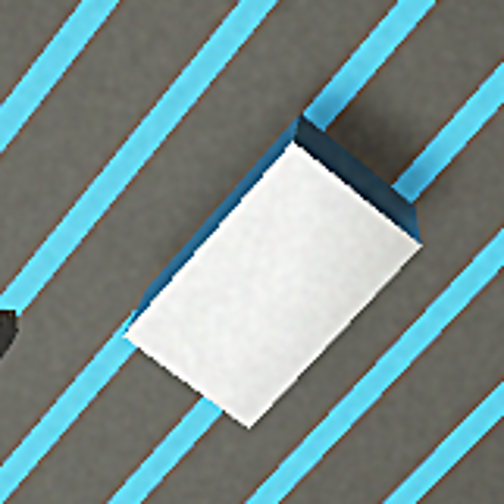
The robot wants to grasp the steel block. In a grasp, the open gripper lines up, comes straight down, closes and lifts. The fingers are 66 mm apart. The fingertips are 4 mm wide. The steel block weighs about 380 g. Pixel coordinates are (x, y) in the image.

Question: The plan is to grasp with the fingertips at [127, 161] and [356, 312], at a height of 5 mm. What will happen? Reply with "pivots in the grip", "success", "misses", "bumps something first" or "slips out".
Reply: success
